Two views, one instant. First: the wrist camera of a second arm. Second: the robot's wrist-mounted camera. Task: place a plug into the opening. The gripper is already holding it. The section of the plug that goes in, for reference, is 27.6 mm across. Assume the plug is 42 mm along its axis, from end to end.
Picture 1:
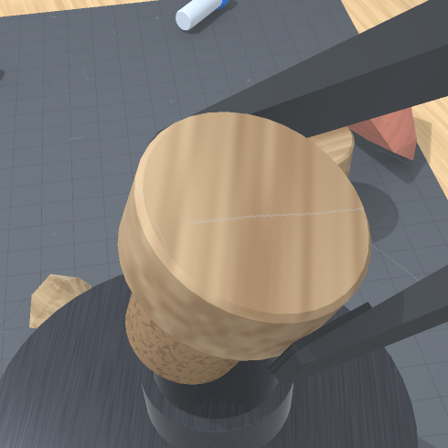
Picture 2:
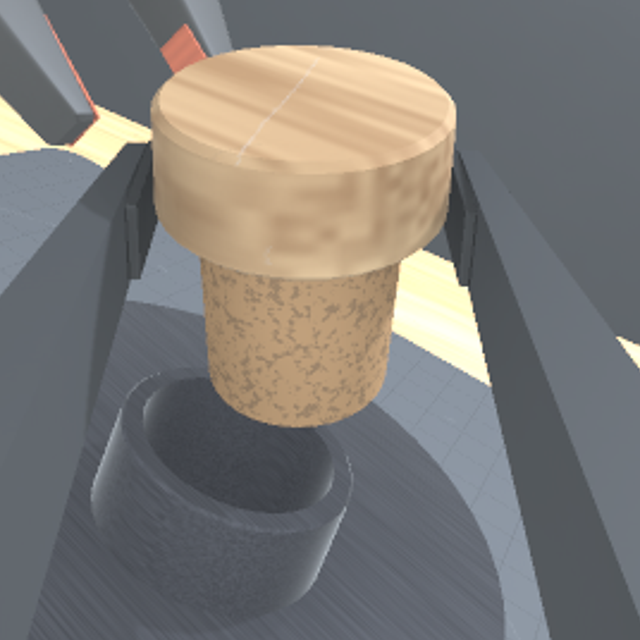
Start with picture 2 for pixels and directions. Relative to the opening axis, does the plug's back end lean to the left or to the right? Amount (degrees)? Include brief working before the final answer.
Tip at (298, 362)
30 mm back along its center line: (302, 178)
If it were straight, that would be at (373, 175)
The difference has a component of 63.8 px to the left
At about 7.38 px/mm, that's 63.8 / 7.38 = 8.6 mm
Its back end leans asin(8.6 / 30) = 17° that way, so its tip points to the right
Answer: 17 degrees left

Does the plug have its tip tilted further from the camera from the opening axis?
Yes

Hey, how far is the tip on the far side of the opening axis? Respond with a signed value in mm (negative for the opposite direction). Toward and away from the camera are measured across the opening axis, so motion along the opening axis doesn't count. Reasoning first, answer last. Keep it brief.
Picture 2: tip at (298, 362), opening at (240, 439)
Picture 1: tip at (186, 327), opening at (217, 362)
Let g be the gap along the axis, d the offset away from picture 2's camera, and s the offset to the right in picture 2
s ≈ 3.6 mm
In picture 2 it looks 12.5 mm out along the axis: 0.84 g + 0.53 d - 0.01 s = 12.5
In picture 1 it looks -6.1 mm across the axis (right is positive): -0.92 d - 0.39 s = -6.1
Solving: g = 11.7 mm, d = 5.1 mm
Answer: 5.1

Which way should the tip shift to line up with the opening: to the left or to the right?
Left
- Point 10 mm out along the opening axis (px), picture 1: (215, 335)
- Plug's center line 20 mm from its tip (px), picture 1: (216, 279)
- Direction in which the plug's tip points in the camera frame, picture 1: [-0.30, 0.42, 0.86]
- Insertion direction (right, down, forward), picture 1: [0.03, 0.58, 0.81]
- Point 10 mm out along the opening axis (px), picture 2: (264, 378)
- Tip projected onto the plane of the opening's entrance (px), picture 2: (270, 430)
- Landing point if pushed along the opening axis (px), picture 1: (189, 358)
